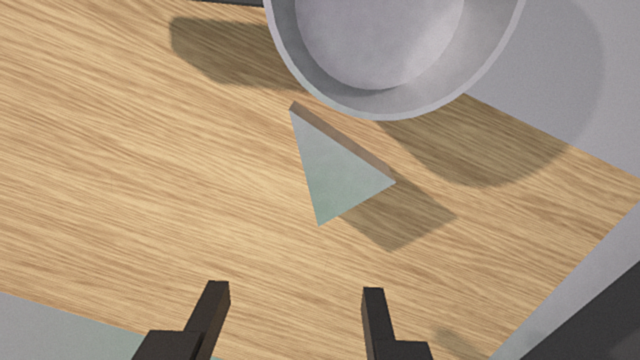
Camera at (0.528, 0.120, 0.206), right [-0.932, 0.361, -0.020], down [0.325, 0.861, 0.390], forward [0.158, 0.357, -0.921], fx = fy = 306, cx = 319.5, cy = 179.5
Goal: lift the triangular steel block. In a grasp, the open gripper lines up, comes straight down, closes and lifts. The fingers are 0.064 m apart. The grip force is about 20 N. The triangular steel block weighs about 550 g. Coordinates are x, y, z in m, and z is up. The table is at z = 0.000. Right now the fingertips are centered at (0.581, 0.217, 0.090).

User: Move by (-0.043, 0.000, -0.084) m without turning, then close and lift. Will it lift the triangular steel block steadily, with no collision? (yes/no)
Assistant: no

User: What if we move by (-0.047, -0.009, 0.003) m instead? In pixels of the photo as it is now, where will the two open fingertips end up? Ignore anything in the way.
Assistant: (312, 252) and (456, 258)

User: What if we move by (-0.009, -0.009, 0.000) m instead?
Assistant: (239, 271) and (373, 277)

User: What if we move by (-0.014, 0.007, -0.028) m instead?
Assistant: (272, 257) and (383, 261)

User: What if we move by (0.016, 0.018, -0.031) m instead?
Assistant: (236, 282) and (340, 286)
